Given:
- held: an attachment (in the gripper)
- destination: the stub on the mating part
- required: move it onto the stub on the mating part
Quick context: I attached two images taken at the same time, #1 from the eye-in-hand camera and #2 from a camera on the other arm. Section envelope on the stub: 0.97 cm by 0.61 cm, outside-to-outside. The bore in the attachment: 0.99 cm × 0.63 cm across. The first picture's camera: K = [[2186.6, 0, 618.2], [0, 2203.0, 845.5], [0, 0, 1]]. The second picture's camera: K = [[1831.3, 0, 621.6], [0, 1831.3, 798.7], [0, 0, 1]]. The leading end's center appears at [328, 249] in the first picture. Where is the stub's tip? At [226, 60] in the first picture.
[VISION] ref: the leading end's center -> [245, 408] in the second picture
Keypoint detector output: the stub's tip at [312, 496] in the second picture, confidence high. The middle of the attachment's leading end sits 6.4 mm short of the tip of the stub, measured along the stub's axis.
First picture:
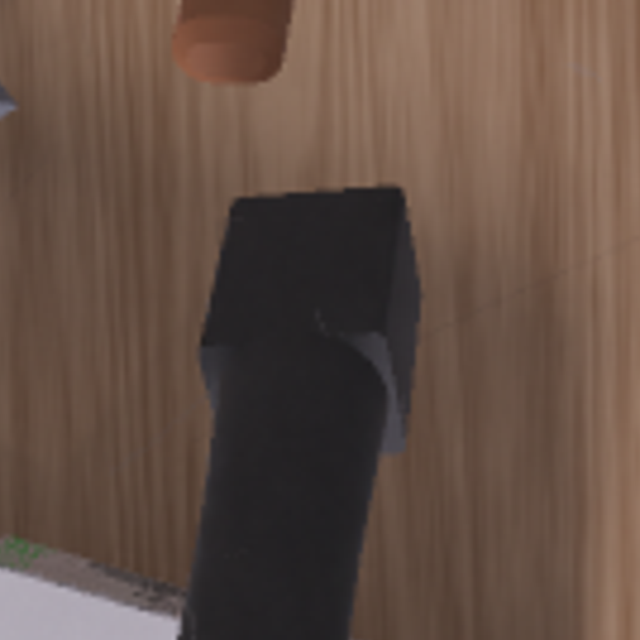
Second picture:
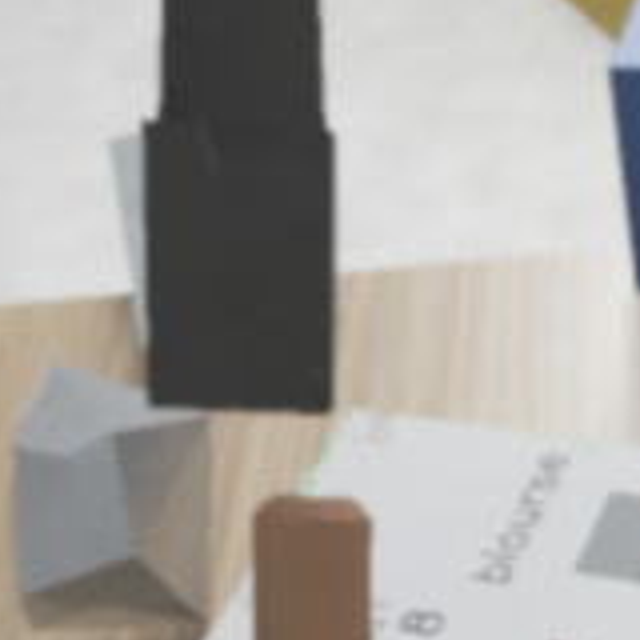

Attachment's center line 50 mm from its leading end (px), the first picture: [267, 618]
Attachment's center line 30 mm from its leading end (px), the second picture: [242, 37]
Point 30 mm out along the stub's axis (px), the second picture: [313, 99]
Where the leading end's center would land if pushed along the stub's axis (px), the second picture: [245, 482]
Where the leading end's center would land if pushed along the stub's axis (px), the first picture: [333, 208]

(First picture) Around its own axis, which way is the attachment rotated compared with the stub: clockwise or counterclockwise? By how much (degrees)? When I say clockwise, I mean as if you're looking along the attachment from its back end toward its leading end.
Counterclockwise, 6°

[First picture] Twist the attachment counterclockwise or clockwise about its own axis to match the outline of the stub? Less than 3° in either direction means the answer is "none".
Clockwise

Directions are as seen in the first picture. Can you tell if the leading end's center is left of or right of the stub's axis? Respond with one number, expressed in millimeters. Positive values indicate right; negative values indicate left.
11.3

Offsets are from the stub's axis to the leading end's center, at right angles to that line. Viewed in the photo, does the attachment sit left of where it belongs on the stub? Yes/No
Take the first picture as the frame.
No

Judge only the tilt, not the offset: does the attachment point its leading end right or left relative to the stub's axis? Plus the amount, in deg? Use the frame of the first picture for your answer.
Right, 1°

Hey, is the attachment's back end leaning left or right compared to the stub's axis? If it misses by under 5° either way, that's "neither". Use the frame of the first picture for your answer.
neither

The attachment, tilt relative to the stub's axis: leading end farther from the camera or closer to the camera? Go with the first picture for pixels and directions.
Farther

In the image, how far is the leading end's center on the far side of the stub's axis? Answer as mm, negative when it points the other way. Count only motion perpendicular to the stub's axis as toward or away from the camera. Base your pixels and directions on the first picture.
12.0

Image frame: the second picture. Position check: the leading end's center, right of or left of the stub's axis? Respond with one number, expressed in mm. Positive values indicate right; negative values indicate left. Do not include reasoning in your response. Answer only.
-5.5
